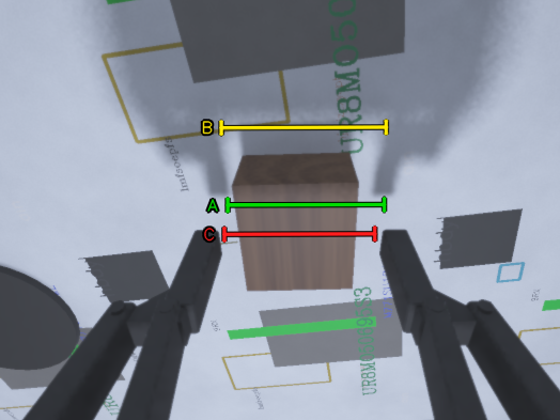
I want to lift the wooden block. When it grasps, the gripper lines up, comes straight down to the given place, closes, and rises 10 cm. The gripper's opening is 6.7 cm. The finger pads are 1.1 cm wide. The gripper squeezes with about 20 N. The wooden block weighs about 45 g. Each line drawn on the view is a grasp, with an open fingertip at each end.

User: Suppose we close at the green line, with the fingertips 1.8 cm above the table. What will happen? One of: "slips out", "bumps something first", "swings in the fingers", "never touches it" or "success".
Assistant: success
